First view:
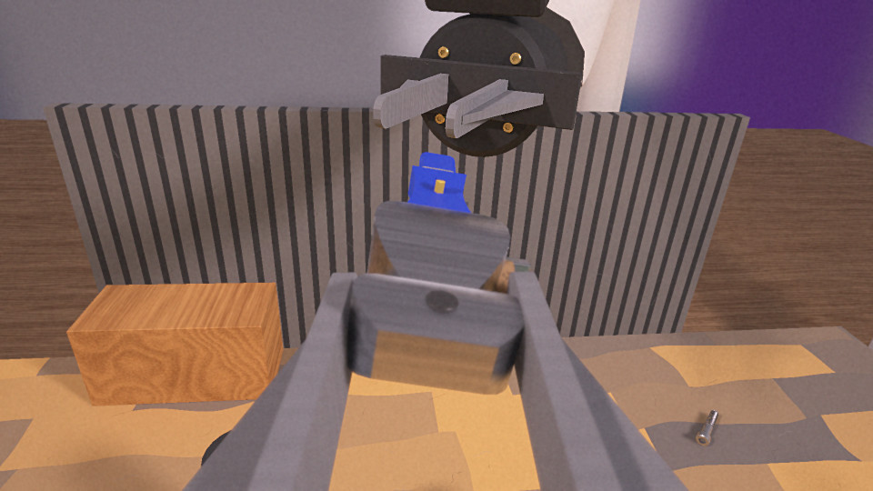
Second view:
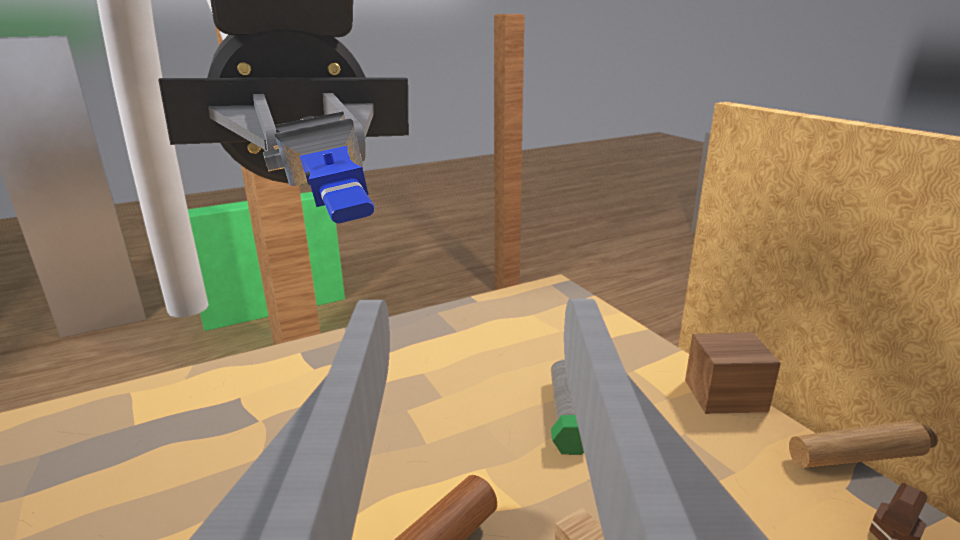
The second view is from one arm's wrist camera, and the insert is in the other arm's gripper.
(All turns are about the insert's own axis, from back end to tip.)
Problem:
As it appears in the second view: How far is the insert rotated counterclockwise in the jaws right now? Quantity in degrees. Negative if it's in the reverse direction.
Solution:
10
